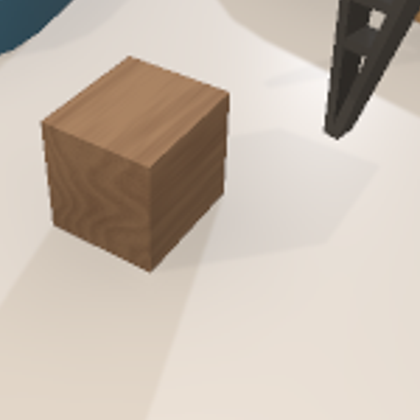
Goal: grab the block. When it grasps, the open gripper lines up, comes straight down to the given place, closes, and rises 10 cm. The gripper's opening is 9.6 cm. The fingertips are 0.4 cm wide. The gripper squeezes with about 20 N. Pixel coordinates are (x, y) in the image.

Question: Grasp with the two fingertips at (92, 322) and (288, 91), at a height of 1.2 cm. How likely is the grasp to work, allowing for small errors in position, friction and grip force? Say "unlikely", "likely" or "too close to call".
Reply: too close to call
